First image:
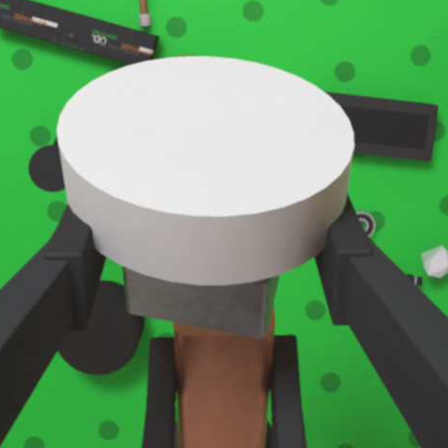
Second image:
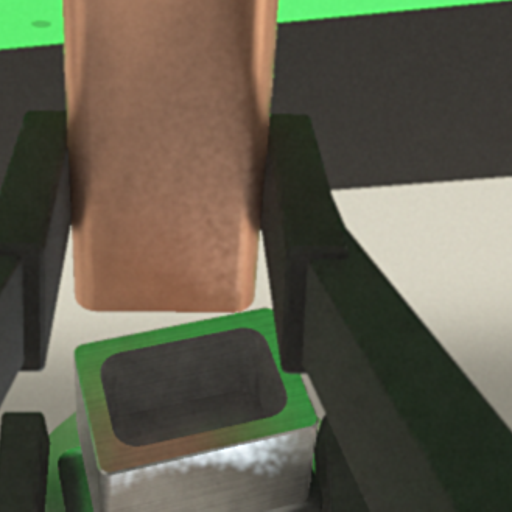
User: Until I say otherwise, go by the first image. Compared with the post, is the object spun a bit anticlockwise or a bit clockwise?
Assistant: clockwise

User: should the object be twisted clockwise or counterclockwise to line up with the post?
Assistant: counterclockwise

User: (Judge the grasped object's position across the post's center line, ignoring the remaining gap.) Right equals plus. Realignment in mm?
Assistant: 4 mm

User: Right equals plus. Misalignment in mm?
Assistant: -4 mm

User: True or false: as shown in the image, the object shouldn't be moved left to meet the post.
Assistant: True

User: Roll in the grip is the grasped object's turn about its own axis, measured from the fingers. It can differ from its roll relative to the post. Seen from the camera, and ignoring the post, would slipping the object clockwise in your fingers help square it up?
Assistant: No

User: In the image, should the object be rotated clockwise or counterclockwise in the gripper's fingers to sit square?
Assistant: counterclockwise

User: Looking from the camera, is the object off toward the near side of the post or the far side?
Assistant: Near side

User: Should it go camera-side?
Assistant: No.
